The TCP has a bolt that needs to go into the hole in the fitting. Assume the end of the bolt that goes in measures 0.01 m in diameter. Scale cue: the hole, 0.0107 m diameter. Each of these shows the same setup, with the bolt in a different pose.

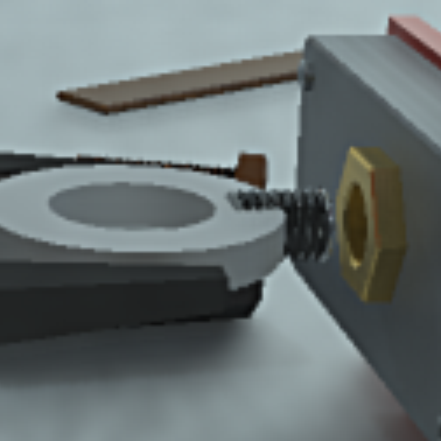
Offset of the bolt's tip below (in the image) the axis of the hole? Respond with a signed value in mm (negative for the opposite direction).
0

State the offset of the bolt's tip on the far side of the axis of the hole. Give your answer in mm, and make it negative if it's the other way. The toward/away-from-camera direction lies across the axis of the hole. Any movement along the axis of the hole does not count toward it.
0
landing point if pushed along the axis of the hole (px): (355, 223)
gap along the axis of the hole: 4 mm

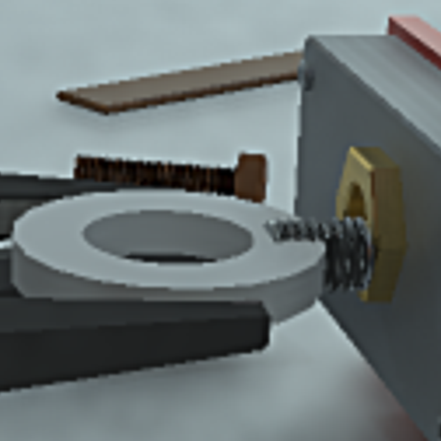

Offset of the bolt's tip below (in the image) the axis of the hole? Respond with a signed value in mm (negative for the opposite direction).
4

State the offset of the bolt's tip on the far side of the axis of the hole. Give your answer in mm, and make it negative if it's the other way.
-7
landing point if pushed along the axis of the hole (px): (370, 254)
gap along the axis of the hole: 1 mm

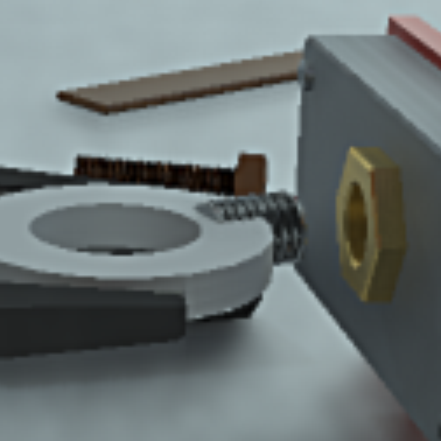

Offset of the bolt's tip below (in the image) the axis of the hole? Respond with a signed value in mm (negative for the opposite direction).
0

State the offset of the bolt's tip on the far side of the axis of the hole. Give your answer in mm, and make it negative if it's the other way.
0
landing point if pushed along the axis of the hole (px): (355, 225)
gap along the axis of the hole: 9 mm

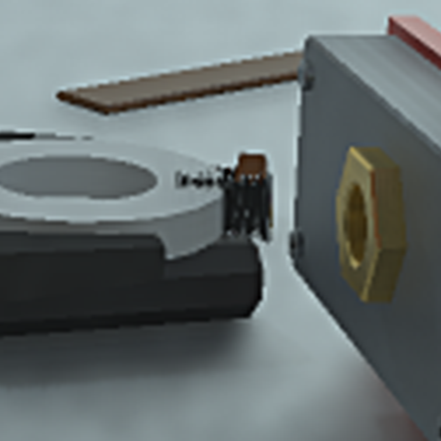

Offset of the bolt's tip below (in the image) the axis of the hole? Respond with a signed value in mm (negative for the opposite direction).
-2

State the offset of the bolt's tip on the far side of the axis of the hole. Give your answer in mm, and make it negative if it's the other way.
-1
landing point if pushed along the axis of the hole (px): (355, 206)
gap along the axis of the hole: 12 mm

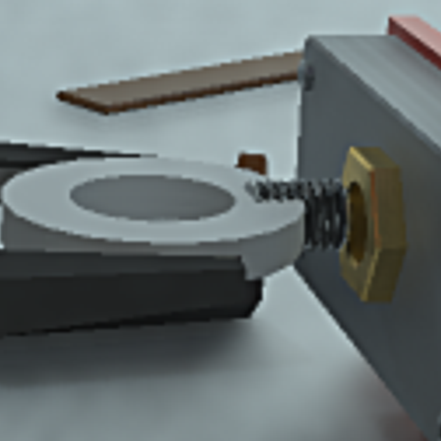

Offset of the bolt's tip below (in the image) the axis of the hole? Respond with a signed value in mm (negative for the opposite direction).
-1

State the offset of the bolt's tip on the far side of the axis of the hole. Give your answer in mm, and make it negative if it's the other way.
3
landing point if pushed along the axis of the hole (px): (349, 214)
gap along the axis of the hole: 1 mm

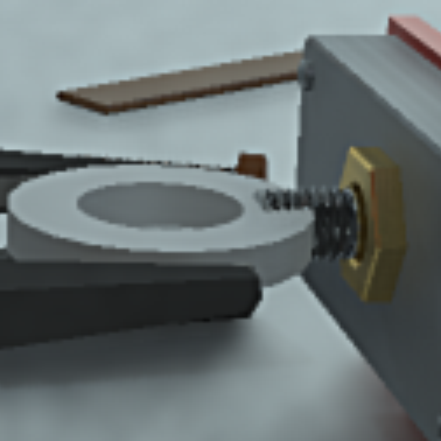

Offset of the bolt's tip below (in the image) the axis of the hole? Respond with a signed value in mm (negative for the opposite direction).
0

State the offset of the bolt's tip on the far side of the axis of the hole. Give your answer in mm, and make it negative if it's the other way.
0
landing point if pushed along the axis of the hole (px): (355, 223)
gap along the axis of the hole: 0 mm

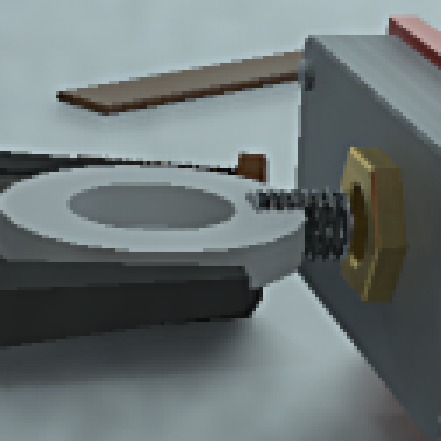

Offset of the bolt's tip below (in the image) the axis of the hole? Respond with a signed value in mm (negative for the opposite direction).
0

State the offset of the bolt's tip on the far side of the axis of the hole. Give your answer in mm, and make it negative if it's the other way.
0
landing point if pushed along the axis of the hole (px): (355, 224)
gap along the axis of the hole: 2 mm
